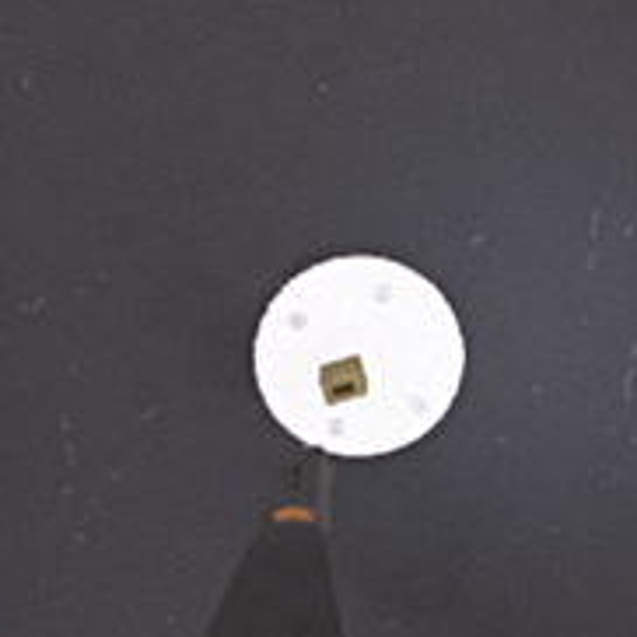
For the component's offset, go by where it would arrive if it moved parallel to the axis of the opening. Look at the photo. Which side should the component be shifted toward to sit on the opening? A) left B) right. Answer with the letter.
B

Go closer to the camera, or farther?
Closer.

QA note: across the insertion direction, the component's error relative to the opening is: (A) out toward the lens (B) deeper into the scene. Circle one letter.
B
